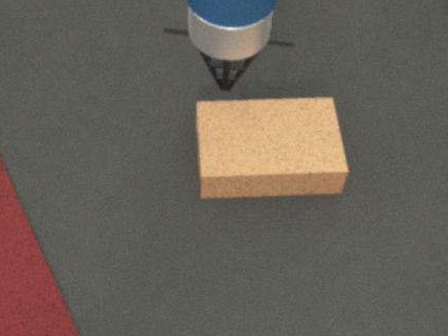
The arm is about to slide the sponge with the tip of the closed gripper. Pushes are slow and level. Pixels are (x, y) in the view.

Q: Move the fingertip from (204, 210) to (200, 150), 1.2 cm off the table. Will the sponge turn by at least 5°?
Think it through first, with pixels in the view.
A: In the view, it goes mostly up.
The center of mass is at (267, 146).
The push's line passes left of the center of mass.
Pushing up, left of the center of mass, turns it clockwise.
Answer: Yes
